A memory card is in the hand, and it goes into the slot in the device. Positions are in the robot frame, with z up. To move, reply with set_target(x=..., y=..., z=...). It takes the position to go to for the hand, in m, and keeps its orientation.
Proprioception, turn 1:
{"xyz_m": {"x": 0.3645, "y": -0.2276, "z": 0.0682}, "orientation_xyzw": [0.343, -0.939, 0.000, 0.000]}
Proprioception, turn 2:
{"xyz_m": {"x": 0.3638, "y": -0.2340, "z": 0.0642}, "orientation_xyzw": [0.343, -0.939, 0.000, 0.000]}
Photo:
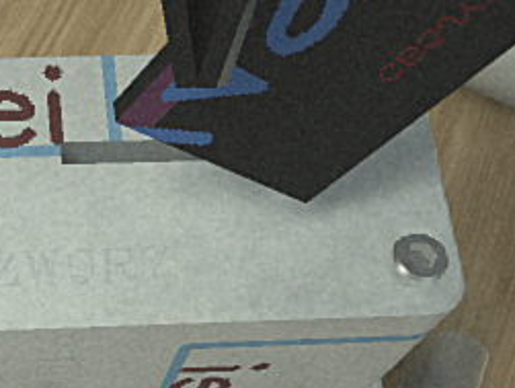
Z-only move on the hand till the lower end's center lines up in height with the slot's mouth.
set_target(x=0.3638, y=-0.2340, z=0.0527)
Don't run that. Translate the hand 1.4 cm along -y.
set_target(x=0.3638, y=-0.2480, z=0.0642)
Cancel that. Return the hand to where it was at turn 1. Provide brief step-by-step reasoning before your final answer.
Now at {"x": 0.3638, "y": -0.2340, "z": 0.0642}
Move by {"x": 0.0007, "y": 0.0064, "z": 0.0040}
x: 0.3638 + 0.0007 = 0.3645
y: -0.2340 + 0.0064 = -0.2276
z: 0.0642 + 0.0040 = 0.0682
Answer: set_target(x=0.3645, y=-0.2276, z=0.0682)
